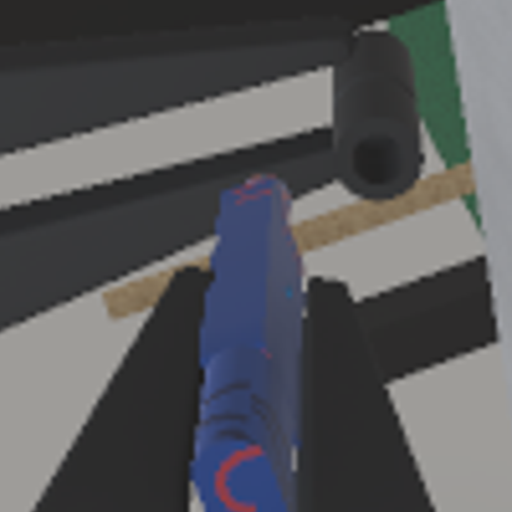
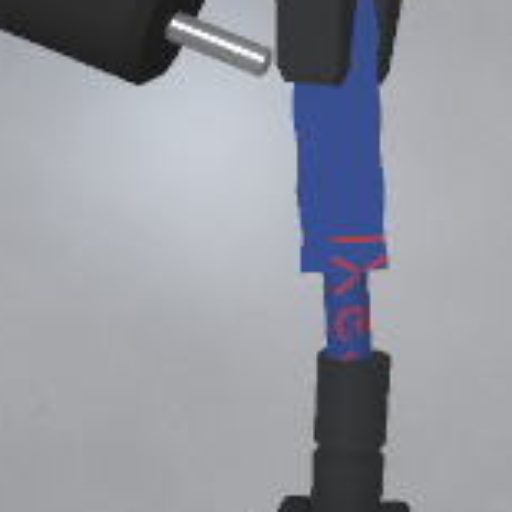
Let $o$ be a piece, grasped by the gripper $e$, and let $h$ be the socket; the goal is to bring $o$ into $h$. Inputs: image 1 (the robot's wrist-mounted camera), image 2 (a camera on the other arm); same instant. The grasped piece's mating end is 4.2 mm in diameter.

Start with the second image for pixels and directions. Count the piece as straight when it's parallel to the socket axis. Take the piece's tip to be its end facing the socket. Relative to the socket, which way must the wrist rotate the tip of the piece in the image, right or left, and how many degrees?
Left, 6 degrees

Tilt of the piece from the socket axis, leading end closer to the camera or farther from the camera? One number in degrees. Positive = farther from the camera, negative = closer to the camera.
-3

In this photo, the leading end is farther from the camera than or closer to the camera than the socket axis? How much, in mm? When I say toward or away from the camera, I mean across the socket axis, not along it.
10 mm closer

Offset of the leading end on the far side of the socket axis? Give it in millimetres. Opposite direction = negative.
-10
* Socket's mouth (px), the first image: [378, 159]
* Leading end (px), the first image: [265, 199]
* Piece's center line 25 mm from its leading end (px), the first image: [257, 308]
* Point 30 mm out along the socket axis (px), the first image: [388, 332]
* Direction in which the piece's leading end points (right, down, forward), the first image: [0.02, -0.22, 0.98]
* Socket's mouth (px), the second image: [354, 354]
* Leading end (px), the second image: [349, 356]
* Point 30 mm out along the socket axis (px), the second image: [371, 59]
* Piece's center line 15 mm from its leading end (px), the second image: [341, 196]
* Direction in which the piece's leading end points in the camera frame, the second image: [0.05, 0.98, 0.17]
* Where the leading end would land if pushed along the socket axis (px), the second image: [348, 377]
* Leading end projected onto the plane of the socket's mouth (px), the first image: [265, 189]
